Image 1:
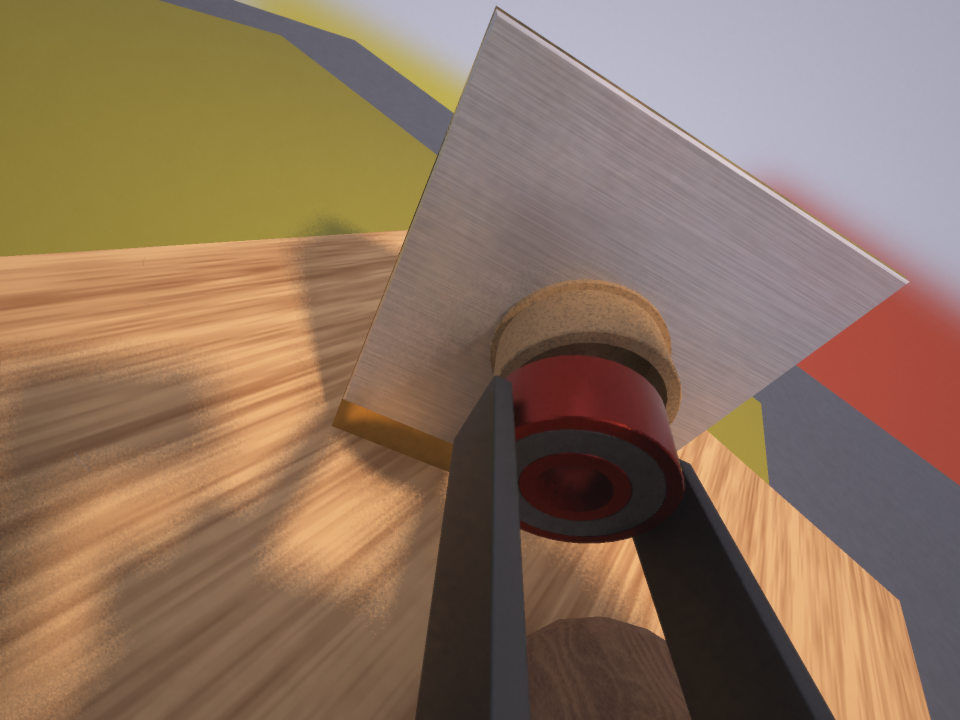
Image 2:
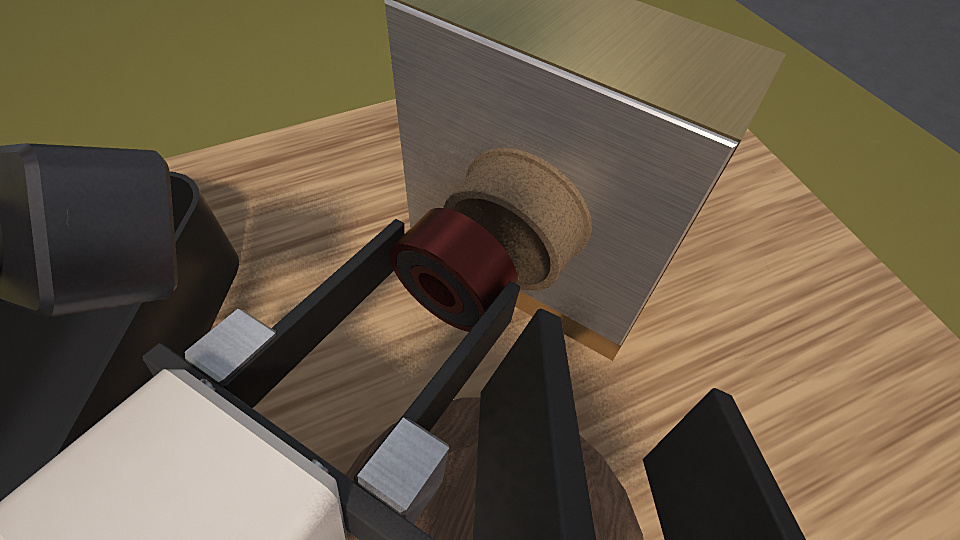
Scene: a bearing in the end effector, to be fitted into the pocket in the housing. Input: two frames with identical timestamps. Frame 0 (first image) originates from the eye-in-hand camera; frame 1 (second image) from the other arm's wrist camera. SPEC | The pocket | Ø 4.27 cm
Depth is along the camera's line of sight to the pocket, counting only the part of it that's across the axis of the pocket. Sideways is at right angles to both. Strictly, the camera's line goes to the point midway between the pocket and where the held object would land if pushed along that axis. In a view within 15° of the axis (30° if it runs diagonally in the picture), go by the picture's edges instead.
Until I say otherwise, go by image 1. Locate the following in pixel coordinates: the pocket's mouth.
(582, 406)
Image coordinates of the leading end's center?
(572, 424)
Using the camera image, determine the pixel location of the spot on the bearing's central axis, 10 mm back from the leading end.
(573, 457)
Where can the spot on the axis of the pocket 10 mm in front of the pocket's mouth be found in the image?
(585, 435)
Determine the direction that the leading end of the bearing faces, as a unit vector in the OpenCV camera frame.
[0.17, -0.60, 0.78]
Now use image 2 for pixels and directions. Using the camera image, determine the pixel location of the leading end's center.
(468, 254)
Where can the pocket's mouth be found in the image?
(498, 243)
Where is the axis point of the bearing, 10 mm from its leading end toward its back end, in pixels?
(451, 273)
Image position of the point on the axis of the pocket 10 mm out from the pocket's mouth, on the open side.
(484, 262)
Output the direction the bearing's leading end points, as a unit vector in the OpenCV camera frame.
[0.58, -0.68, 0.45]
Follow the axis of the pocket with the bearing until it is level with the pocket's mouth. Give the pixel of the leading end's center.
(485, 232)
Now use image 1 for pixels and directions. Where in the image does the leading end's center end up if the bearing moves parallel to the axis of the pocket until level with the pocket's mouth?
(569, 392)
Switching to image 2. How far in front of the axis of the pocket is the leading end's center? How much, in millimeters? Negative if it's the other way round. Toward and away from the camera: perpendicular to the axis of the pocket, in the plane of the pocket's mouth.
0.5
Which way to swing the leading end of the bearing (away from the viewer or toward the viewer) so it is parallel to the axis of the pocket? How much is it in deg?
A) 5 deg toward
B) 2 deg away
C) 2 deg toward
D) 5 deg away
B
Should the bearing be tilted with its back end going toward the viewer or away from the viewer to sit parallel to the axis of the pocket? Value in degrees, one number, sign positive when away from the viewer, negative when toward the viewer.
-2
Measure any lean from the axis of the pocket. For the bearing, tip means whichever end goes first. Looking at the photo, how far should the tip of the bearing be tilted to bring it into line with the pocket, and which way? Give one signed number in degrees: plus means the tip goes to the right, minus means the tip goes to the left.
-3°
